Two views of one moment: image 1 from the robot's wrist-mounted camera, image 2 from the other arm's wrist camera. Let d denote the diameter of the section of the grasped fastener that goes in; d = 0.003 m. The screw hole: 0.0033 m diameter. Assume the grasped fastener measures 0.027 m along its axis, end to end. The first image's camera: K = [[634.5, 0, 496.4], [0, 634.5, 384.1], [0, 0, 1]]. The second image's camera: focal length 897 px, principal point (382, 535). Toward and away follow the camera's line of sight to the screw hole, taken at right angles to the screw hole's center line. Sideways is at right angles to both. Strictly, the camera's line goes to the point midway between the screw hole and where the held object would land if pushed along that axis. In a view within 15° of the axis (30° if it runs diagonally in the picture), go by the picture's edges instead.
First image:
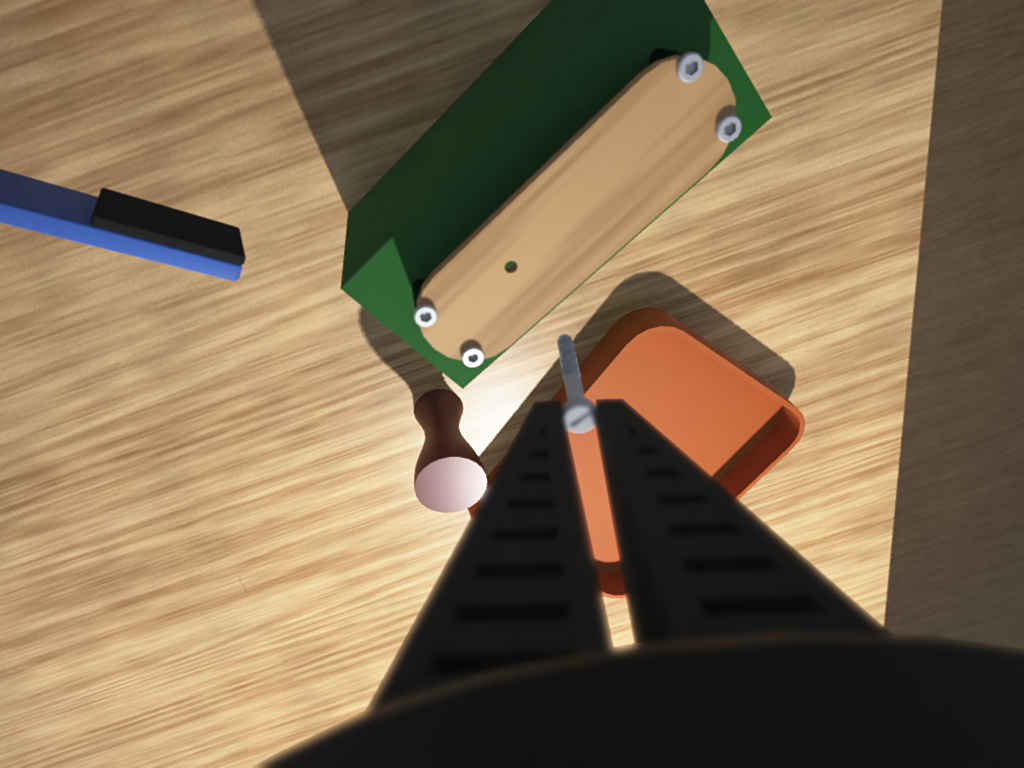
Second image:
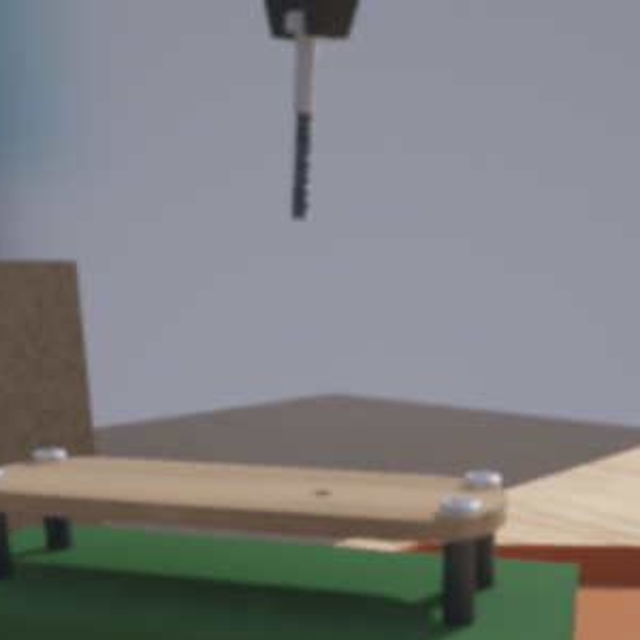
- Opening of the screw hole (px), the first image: (511, 267)
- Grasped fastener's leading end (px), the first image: (564, 340)
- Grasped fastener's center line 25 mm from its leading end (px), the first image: (579, 414)
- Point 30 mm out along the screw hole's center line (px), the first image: (537, 320)
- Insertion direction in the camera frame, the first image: [-0.17, -0.53, 0.83]
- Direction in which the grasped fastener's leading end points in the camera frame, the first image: [0.00, -0.53, 0.85]
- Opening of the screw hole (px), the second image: (321, 493)
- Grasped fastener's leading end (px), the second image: (299, 219)
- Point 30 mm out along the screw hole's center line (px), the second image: (316, 298)
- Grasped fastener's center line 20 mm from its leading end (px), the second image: (305, 68)
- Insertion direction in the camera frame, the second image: [0.01, 0.96, 0.28]
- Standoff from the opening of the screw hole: 41.2 mm
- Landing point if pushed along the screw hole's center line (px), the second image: (308, 490)
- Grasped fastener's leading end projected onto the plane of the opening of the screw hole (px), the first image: (522, 262)
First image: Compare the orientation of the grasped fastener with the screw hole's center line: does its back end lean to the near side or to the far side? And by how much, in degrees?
Near side, 4°
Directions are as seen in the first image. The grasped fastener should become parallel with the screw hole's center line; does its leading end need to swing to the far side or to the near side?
Near side
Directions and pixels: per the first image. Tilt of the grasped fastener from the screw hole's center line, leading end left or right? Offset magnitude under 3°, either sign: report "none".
Right
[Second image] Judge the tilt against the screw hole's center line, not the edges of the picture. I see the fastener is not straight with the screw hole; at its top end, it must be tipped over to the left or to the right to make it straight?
It must be tipped to the left.
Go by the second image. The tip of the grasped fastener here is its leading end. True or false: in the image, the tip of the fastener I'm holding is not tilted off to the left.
False
